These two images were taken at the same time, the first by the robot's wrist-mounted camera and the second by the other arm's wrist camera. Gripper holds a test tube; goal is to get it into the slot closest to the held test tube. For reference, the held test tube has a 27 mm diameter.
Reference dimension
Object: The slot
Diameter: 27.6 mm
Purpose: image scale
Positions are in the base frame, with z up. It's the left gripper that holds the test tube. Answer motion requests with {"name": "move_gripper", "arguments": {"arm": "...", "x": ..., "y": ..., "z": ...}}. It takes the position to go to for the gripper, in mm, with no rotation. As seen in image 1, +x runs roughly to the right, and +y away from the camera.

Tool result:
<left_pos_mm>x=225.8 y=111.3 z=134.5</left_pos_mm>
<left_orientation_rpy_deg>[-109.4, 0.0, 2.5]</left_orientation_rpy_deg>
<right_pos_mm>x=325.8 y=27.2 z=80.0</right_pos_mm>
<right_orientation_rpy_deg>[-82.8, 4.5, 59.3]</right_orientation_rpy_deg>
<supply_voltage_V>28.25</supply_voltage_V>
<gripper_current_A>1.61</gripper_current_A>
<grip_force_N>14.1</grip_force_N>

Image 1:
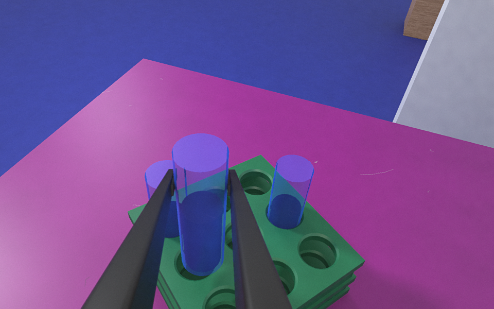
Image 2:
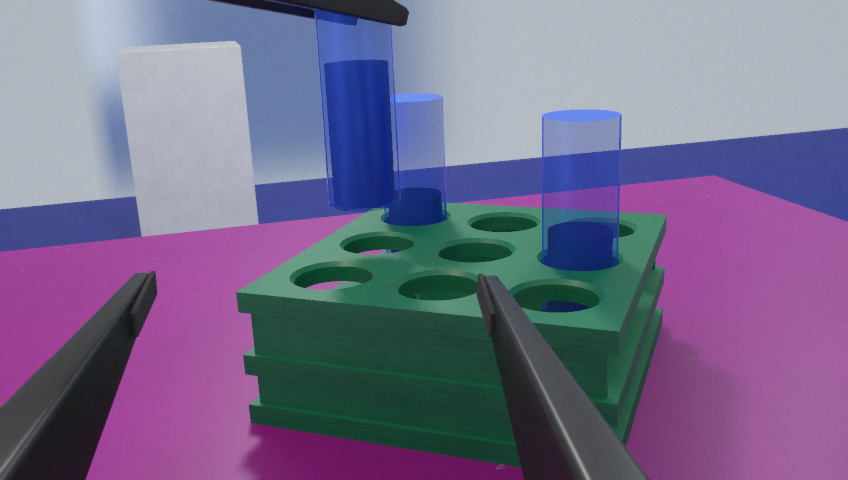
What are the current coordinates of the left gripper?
x=225.8 y=111.3 z=134.5

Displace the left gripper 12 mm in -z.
{"name": "move_gripper", "arguments": {"arm": "left", "x": 225.8, "y": 111.3, "z": 122.5}}

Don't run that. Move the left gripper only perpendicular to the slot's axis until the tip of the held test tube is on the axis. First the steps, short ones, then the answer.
Now at x=225.8 y=111.3 z=134.5
Move by x=-5.5 y=8.5 z=0.0
x: 225.8 - 5.5 = 220.3
y: 111.3 + 8.5 = 119.8
z: 134.5 + 0.0 = 134.5
Answer: {"name": "move_gripper", "arguments": {"arm": "left", "x": 220.3, "y": 119.8, "z": 134.5}}

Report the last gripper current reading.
1.61 A
